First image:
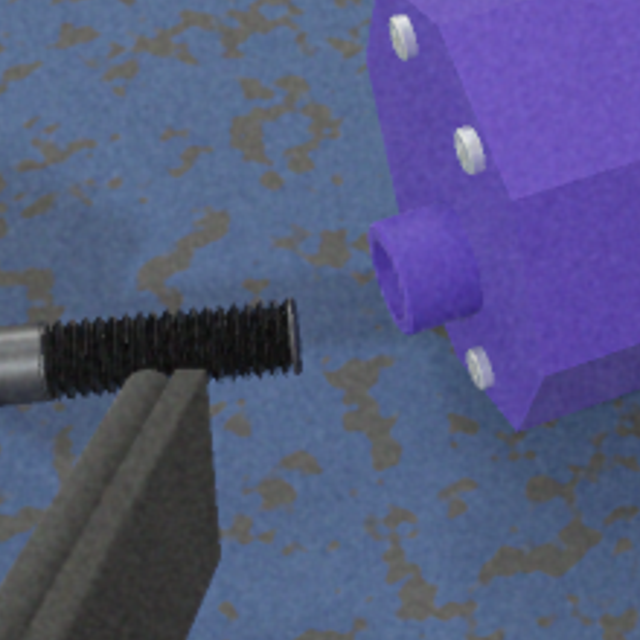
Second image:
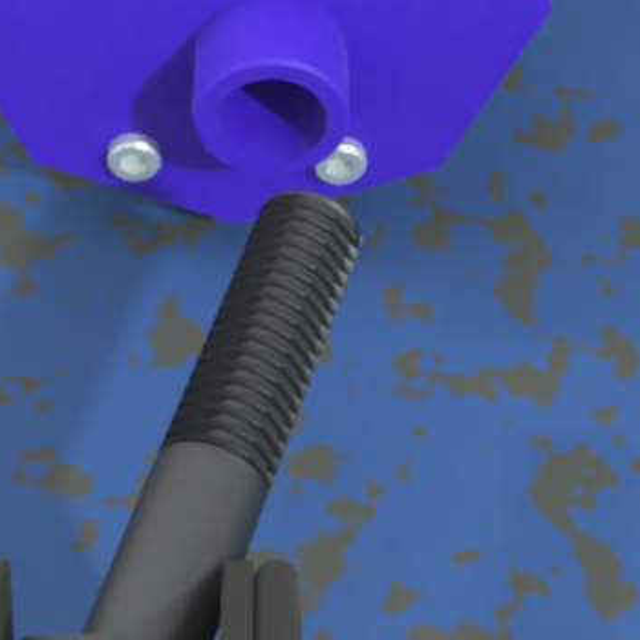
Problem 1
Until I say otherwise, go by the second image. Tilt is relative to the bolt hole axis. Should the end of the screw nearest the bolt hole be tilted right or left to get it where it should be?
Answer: left

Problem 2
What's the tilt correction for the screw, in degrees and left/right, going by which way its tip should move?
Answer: 17° left

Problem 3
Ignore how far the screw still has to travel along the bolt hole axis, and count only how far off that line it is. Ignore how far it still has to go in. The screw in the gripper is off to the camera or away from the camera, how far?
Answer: Away from the camera, 0.8 mm.

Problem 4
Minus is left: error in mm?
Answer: 3.5 mm
